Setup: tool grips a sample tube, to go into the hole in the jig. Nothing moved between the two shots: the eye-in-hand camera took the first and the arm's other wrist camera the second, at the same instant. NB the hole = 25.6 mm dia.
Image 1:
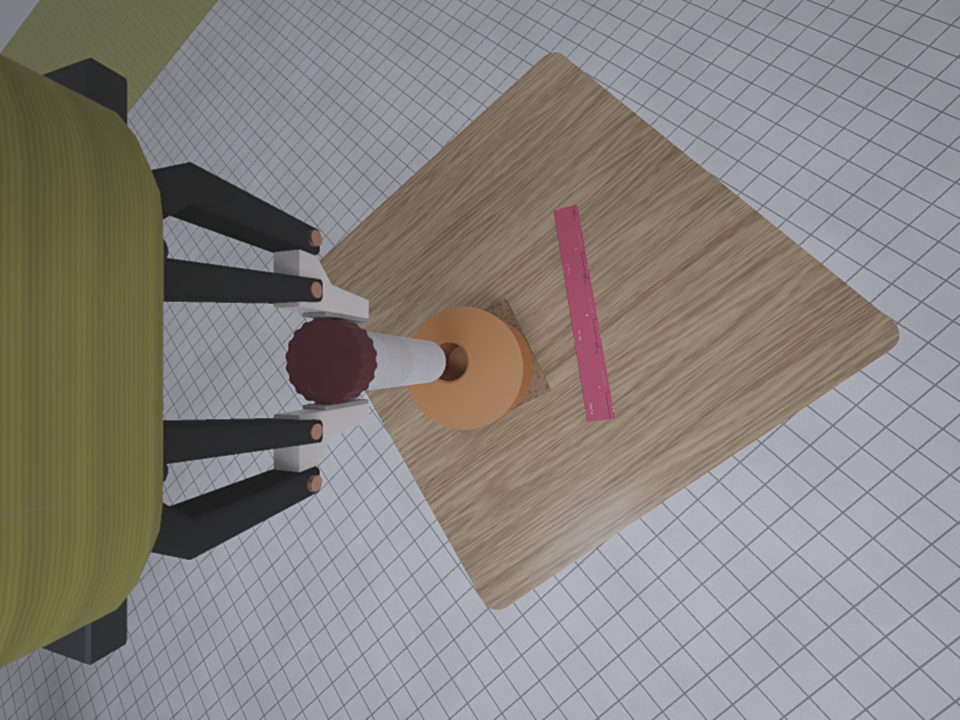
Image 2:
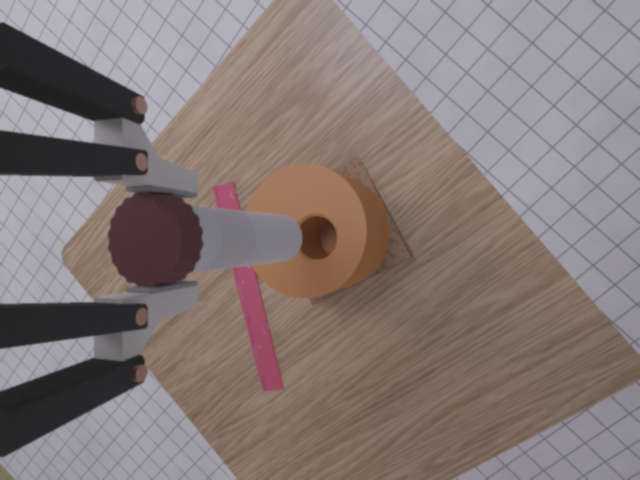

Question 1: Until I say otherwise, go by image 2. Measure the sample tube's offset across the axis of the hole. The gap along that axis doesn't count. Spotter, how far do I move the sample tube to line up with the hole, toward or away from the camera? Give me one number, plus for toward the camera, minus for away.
+1.2 mm

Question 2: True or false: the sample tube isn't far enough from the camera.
False
